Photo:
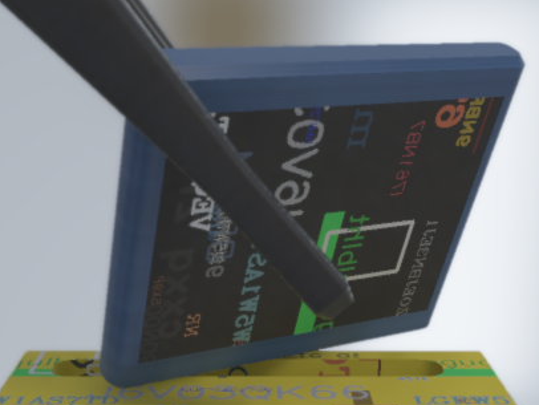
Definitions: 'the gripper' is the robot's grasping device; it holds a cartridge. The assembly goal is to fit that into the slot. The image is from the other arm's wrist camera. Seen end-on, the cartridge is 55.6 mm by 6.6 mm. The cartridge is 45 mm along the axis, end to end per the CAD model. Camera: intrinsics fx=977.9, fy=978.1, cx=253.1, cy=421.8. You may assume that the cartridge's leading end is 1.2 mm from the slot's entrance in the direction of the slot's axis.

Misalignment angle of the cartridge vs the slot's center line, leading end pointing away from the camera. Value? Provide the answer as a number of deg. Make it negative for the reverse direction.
18

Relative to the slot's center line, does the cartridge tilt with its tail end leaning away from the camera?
no

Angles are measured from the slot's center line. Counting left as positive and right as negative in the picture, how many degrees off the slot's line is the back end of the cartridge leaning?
-11°

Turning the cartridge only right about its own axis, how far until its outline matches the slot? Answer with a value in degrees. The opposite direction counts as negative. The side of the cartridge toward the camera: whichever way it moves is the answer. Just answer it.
-31

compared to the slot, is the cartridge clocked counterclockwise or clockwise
counterclockwise

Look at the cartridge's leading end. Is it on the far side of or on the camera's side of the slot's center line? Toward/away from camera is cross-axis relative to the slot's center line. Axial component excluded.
far side

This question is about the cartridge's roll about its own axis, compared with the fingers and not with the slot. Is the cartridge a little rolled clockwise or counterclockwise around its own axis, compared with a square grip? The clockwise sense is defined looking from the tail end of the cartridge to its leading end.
counterclockwise
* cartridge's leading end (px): (276, 348)
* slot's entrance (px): (247, 367)
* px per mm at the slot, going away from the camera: 2.4
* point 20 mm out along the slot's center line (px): (247, 229)
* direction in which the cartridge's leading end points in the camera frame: [-0.18, 0.74, 0.65]
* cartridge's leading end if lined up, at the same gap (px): (247, 359)
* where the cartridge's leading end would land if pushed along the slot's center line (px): (276, 356)
